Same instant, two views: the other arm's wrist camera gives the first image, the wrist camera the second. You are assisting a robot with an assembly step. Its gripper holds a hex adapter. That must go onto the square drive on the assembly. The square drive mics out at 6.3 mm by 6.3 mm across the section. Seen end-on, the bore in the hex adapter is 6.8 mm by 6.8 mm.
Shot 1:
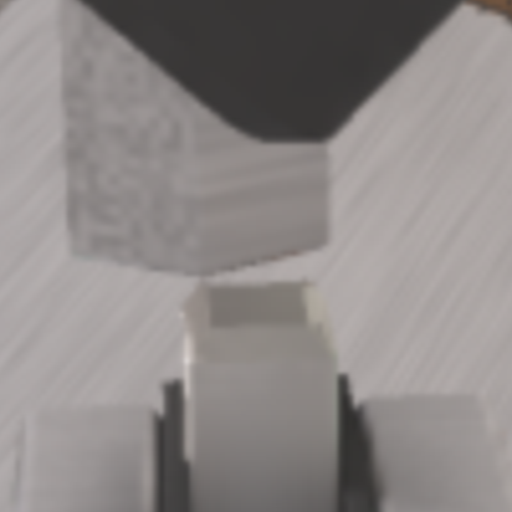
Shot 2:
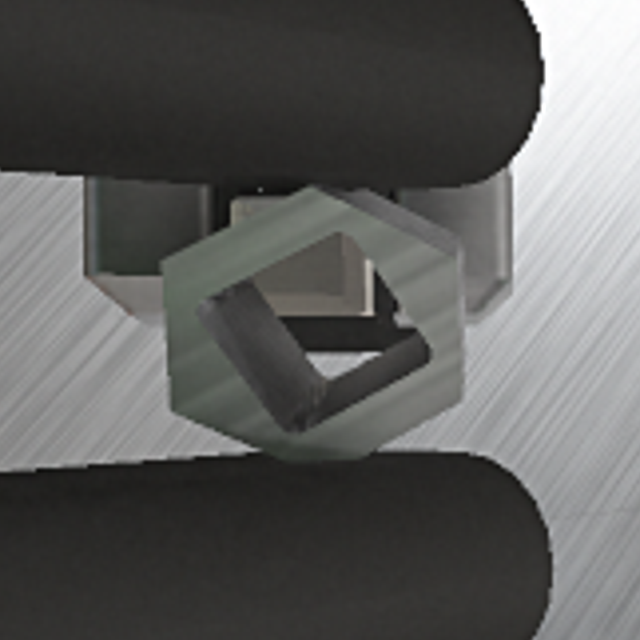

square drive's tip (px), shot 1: [257, 303]
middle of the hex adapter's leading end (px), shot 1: [196, 230]
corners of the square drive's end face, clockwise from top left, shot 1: [194, 280], [312, 276], [323, 329], [197, 333]
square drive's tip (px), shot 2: [298, 256]
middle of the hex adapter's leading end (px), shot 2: [348, 296]
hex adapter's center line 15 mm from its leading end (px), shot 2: [329, 319]
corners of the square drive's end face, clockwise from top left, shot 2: [241, 207], [353, 209], [355, 304], [243, 304]
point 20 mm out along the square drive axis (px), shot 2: [260, 243]
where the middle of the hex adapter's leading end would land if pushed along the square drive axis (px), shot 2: [351, 296]
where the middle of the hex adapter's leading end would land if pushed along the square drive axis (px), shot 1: [198, 284]
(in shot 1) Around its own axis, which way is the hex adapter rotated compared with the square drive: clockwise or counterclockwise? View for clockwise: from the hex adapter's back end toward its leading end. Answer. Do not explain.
counterclockwise
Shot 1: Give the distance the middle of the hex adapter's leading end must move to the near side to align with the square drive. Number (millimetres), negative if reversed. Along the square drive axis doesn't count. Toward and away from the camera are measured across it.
2.1
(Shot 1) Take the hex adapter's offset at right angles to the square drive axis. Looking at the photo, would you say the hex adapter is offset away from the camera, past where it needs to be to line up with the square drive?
Yes
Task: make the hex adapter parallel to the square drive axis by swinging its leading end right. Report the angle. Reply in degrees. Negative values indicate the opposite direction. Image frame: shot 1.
0
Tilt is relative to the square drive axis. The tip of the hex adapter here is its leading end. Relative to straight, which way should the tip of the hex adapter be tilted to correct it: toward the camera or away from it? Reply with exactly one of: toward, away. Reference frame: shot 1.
away
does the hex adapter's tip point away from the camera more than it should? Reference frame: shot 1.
no
